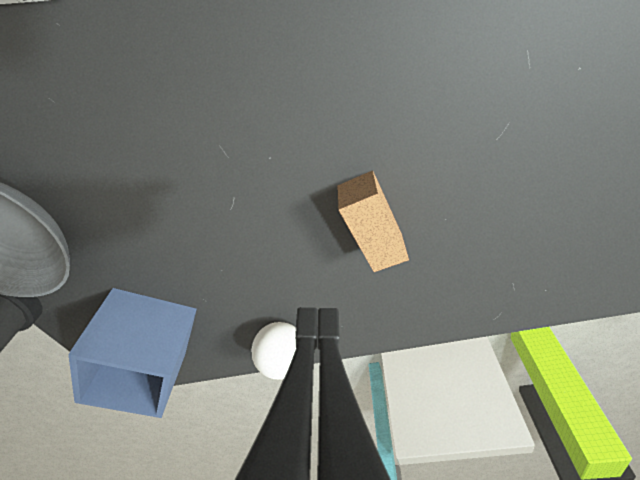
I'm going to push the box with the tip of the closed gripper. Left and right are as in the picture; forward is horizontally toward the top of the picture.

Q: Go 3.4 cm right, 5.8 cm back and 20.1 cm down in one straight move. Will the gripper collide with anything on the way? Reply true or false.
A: true
